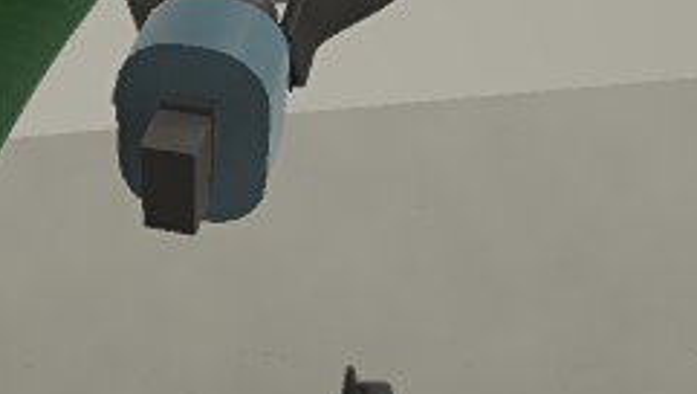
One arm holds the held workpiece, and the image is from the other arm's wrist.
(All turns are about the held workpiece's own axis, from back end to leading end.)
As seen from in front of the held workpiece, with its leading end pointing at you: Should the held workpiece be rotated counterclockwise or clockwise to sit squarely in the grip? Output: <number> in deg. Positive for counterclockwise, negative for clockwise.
+18

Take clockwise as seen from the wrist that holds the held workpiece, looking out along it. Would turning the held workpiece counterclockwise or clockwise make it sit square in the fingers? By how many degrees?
clockwise, 18°

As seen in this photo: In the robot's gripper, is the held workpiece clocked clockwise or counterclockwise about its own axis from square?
clockwise
